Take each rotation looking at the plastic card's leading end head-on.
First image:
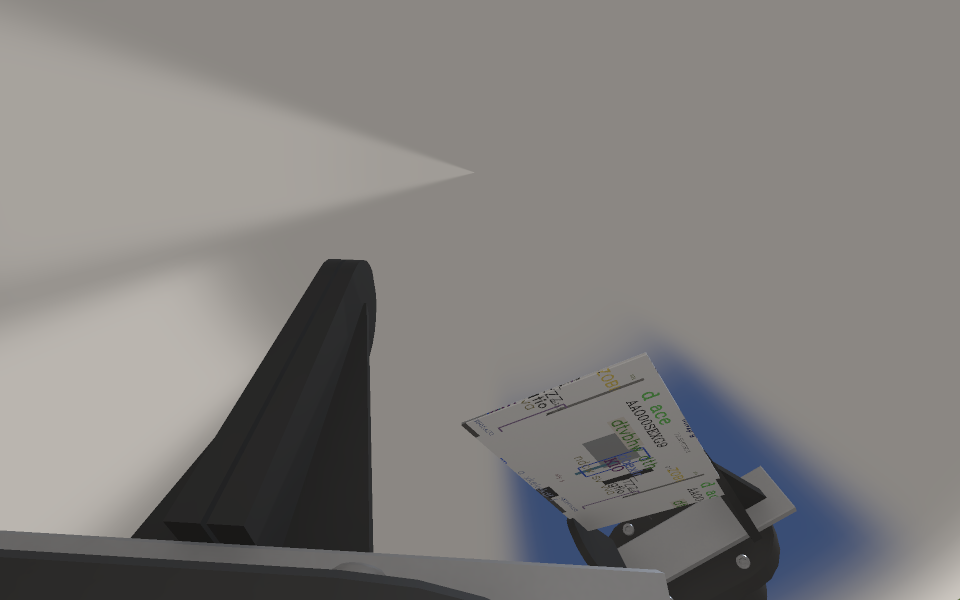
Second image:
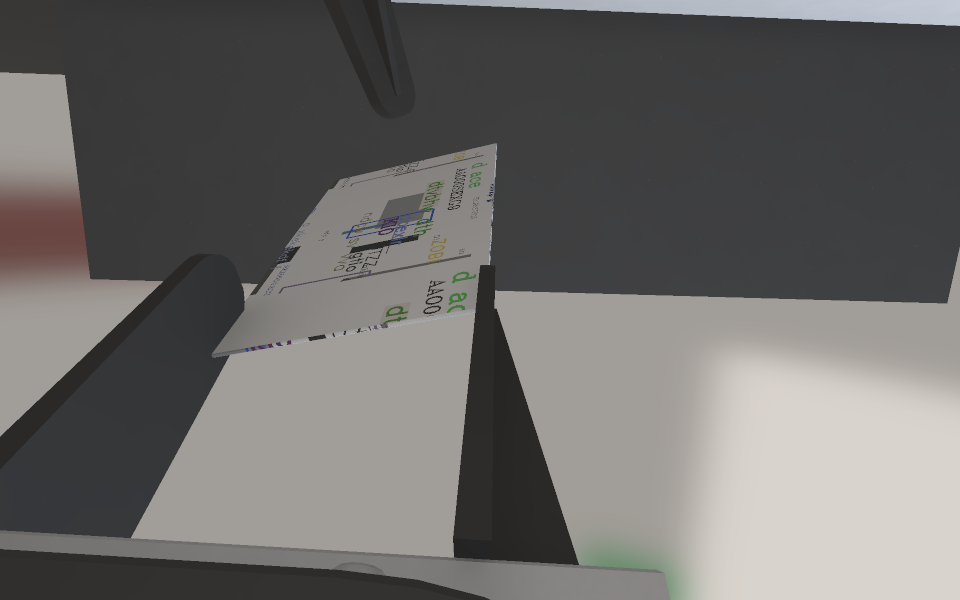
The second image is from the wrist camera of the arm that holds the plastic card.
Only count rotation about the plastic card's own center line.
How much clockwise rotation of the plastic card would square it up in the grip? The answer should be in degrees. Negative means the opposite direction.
-14.8
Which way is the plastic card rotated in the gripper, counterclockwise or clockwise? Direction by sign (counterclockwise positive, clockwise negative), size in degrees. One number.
-14.8
